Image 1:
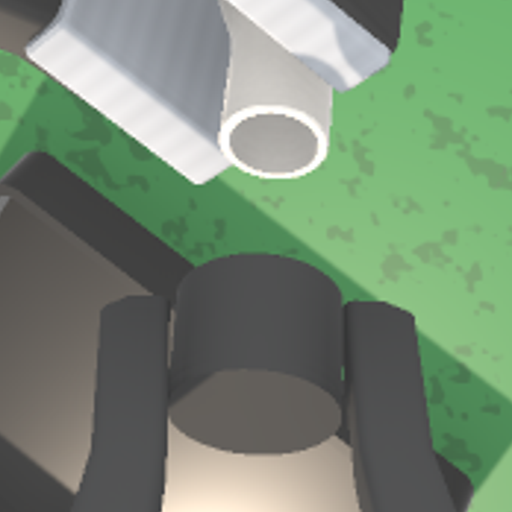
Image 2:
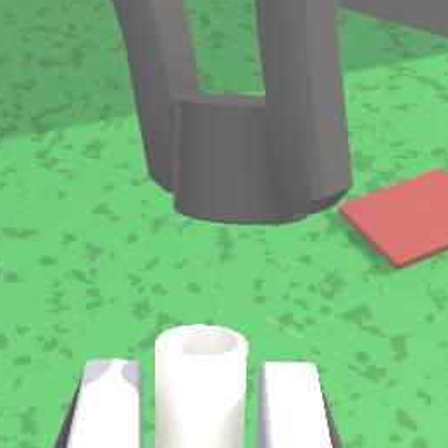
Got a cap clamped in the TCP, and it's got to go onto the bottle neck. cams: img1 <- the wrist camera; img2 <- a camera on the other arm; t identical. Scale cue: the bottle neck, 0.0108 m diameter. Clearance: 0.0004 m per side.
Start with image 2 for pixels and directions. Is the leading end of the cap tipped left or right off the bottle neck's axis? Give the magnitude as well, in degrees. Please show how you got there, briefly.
Leading end at (241, 211)
10 mm back along its center line: (246, 122)
If it were straight, that would be at (244, 123)
The difference has a component of 2.4 px right
At about 9.03 px/mm, that's 2.4 / 9.03 = 0.3 mm
Its tail end leans asin(0.3 / 10) = 2° that way, so its leading end points left
So: 2° left

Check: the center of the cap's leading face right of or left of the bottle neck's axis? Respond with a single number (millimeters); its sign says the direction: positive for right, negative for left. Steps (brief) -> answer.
Leading end at (241, 211), bottle neck at (201, 341)
Gap along the axis ≈ 14.5 mm
Pushed straight on, it lands at (237, 329)
Its miss has a component of 35.9 px right
Scale that way ≈ 8.43 px/mm
Offset = 35.9 / 8.43 = 4.3 mm
So: 4.3

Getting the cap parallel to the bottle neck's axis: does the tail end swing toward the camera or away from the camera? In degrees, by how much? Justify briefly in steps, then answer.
Leading end at (241, 211)
10 mm back along its center line: (246, 122)
If it were straight, that would be at (244, 123)
The difference has a component of 1.3 px away from the camera
At about 1.7 px/mm, that's 1.3 / 1.7 = 0.8 mm
Its tail end leans asin(0.8 / 10) = 5° that way, so its leading end points toward the camera
So: 5° toward

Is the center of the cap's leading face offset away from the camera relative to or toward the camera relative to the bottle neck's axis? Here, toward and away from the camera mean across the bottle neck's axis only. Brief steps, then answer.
Image 2: leading end at (241, 211), bottle neck at (201, 341)
Image 1: leading end at (260, 298), bottle neck at (273, 144)
Let g be the gap along the axis, d the offset away from image 2's camera, and s the offset to the right in image 2
s ≈ 4.3 mm
In image 2 it looks 14.9 mm out along the axis: 0.92 g + 0.38 d - 0.01 s = 14.9
In image 1 it looks 0.2 mm across the axis (right is positive): 0.75 d - 0.66 s = 0.2
Solving: g = 14.6 mm, d = 4.1 mm
So: away

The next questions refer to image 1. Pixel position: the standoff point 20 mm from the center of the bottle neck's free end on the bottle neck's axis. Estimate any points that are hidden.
(256, 307)

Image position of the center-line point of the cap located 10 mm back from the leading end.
(254, 391)

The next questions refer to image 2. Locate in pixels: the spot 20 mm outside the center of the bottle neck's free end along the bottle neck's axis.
(204, 171)

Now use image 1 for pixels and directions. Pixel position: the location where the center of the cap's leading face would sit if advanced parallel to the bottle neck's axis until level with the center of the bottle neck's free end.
(271, 183)

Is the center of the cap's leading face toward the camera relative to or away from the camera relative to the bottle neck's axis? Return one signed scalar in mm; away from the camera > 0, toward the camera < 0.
5.8

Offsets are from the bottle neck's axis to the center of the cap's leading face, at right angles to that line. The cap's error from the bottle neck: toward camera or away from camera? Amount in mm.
Away from camera, 5.8 mm.
